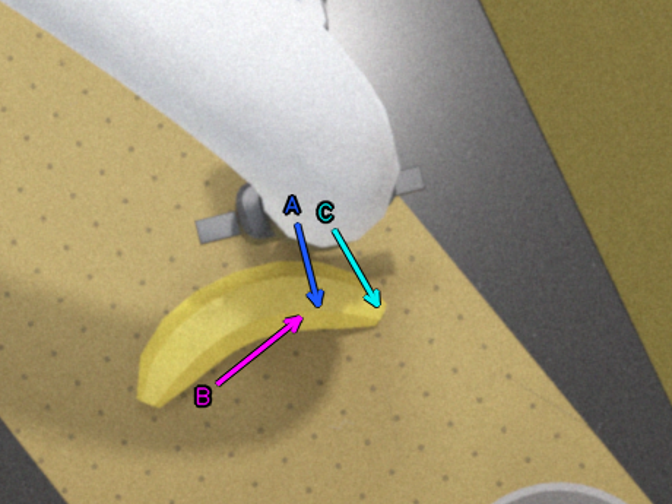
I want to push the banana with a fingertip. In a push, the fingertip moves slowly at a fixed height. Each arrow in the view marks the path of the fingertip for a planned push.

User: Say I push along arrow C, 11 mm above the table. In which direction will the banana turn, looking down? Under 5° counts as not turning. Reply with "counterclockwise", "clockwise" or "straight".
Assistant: clockwise
